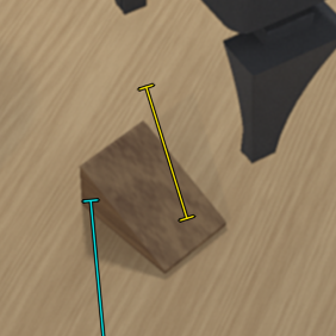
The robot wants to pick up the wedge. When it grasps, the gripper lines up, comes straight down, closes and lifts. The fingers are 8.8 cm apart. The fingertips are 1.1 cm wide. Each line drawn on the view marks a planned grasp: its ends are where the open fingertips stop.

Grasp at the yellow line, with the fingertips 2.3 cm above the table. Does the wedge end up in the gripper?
No.
